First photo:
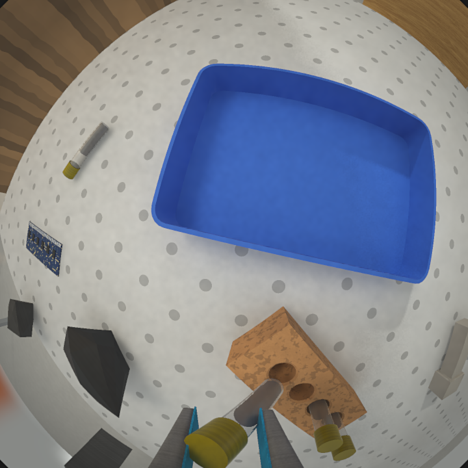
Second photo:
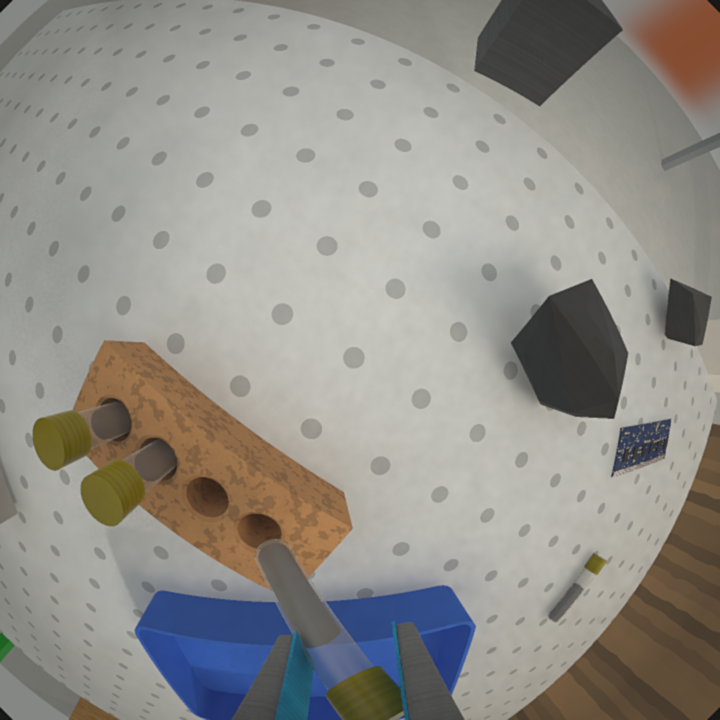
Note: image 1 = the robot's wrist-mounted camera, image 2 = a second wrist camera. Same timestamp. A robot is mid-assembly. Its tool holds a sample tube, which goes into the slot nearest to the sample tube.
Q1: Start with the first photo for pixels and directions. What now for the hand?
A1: Tilt the sample tube's back end 17° right and 21° away from the camera, pivoting on its leading end. Shift the sample tube 5.9 mm right. Then slide it straight in.
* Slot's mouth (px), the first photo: [282, 374]
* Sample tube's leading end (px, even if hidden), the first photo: [272, 387]
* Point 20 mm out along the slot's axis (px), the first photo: [285, 397]
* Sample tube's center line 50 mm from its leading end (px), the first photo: [223, 437]
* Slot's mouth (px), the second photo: [258, 534]
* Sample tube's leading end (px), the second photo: [271, 551]
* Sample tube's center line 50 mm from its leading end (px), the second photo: [359, 689]
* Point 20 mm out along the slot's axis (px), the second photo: [249, 569]
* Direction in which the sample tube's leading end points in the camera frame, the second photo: [-0.53, -0.22, 0.81]
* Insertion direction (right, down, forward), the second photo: [-0.15, -0.03, 0.99]
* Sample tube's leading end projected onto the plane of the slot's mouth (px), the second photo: [275, 531]
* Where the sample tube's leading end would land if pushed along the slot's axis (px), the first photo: [271, 374]
